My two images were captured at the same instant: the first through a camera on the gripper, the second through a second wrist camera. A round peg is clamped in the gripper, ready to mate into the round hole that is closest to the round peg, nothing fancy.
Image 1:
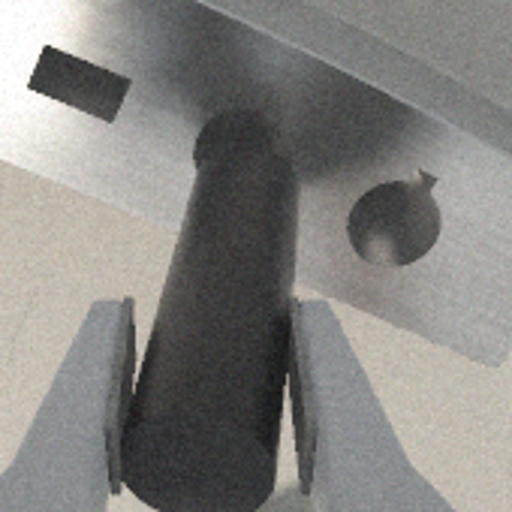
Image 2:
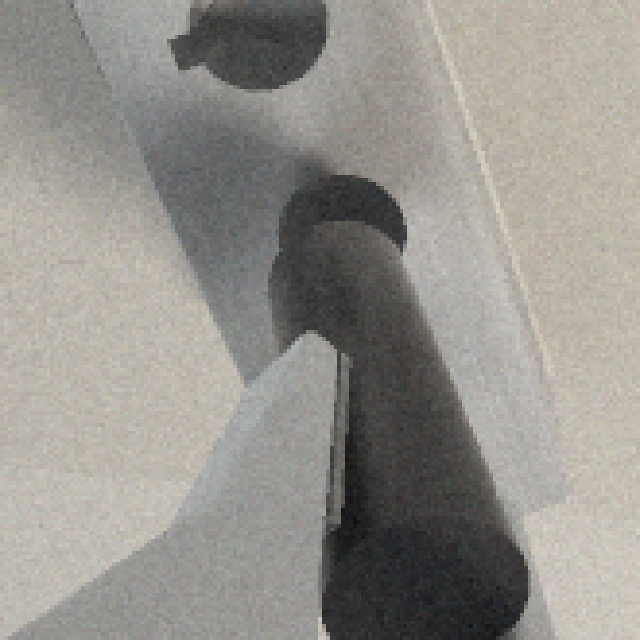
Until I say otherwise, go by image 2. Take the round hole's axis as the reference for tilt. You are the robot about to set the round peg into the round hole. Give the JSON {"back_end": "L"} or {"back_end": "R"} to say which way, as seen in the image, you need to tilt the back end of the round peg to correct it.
{"back_end": "L"}
